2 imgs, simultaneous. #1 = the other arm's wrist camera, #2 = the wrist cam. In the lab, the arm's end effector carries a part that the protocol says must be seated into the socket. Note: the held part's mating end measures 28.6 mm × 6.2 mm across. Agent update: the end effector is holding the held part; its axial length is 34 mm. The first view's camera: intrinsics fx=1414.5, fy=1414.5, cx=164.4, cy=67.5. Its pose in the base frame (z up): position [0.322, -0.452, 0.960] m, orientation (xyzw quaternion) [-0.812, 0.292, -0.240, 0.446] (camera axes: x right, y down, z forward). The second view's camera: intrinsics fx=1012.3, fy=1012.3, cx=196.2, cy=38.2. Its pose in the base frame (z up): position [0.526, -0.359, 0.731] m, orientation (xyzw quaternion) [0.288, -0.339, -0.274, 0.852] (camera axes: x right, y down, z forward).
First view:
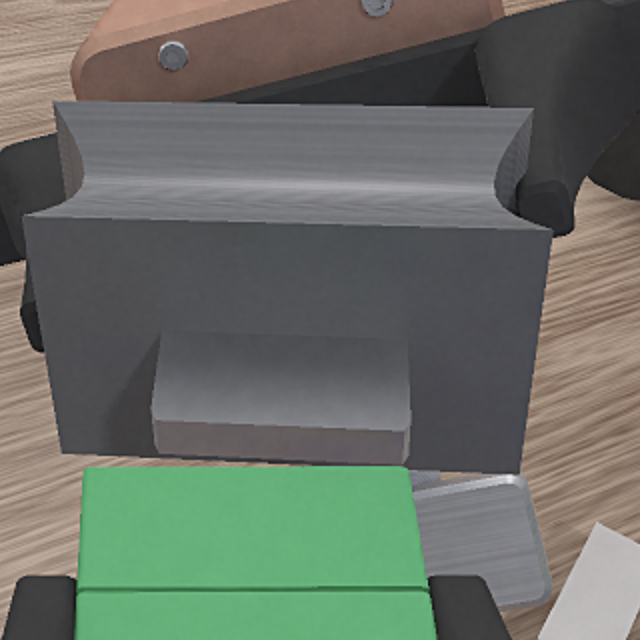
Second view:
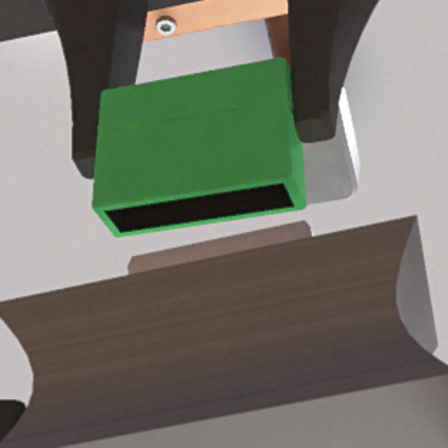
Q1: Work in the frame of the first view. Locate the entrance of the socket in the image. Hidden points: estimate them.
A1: (244, 497)
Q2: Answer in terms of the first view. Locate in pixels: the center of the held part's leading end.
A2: (279, 442)
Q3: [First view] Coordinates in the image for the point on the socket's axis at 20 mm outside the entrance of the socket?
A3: (236, 352)
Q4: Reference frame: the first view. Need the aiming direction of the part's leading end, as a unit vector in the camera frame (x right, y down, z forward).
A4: [-0.10, 0.60, -0.79]
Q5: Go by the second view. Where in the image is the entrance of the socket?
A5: (198, 208)
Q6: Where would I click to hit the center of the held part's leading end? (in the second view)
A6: (221, 247)
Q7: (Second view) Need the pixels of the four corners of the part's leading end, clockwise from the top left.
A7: (131, 256), (304, 219), (310, 238), (142, 273)
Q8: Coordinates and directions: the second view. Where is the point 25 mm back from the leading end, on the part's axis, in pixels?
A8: (241, 407)
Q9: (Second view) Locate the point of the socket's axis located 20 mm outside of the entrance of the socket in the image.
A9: (197, 326)
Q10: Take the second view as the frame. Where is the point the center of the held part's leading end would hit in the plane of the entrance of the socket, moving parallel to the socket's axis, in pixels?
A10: (221, 199)
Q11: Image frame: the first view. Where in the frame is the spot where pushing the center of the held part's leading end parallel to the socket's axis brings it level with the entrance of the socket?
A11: (284, 508)
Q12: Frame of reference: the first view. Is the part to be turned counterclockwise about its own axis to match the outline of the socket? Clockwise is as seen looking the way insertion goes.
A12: yes
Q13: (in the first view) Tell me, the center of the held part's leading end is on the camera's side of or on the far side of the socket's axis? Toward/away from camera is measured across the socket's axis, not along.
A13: far side
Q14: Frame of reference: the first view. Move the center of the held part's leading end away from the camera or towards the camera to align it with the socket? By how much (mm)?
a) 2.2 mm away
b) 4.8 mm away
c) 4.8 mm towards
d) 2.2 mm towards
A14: d
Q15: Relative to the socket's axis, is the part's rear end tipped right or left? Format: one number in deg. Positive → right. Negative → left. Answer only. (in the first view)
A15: 6.1
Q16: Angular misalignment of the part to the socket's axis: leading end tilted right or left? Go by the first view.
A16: left
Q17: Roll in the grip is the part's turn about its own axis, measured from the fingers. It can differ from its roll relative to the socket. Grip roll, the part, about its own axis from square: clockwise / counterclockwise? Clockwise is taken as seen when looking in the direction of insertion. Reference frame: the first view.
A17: counterclockwise
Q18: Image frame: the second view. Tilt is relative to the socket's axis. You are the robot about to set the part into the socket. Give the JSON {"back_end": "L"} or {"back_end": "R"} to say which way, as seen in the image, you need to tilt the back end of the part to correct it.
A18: {"back_end": "L"}
